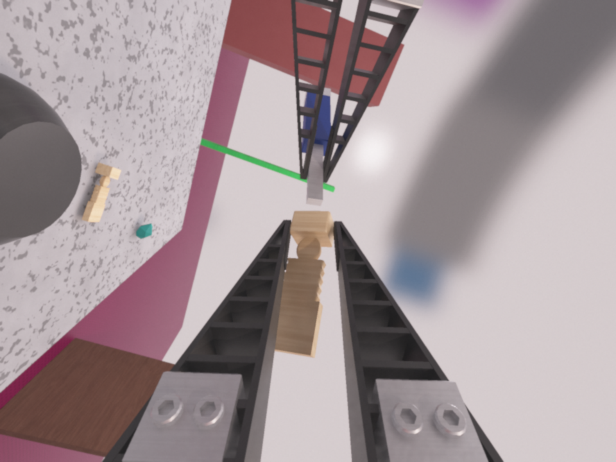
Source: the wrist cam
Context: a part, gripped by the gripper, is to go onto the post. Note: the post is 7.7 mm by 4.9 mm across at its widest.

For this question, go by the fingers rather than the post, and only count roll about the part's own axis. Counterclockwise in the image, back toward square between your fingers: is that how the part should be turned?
No
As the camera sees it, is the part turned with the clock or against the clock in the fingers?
against
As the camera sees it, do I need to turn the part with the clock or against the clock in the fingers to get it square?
with
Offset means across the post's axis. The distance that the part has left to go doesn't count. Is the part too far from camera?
No
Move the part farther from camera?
Yes
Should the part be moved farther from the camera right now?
Yes
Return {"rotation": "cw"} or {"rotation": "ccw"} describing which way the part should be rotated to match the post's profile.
{"rotation": "cw"}
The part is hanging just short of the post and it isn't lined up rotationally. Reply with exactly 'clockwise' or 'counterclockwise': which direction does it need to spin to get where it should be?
clockwise
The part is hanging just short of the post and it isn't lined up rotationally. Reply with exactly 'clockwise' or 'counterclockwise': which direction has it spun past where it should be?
counterclockwise
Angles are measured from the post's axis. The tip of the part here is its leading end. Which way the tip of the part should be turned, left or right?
It should be turned to the left.
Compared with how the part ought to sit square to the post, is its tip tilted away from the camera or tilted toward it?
Toward it
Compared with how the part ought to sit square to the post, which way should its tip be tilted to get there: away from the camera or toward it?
Away from the camera
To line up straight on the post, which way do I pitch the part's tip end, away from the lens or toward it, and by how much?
Away from the lens, 4°
